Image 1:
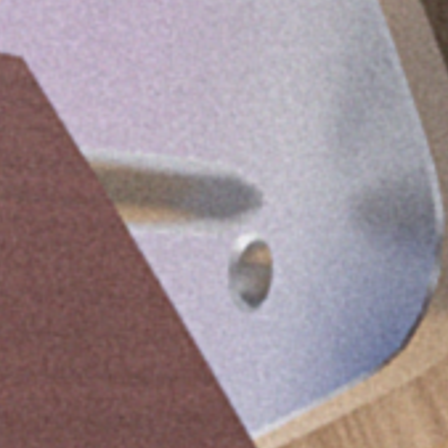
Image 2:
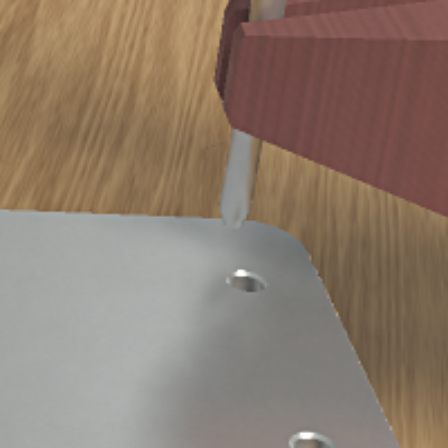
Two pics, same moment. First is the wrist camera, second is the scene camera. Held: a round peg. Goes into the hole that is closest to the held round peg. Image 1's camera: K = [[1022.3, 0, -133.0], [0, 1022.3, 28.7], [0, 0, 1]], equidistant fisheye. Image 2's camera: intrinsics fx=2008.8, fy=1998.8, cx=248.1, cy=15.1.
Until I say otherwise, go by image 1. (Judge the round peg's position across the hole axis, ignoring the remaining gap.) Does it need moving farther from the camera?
Yes.
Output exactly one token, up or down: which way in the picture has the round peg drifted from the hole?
up
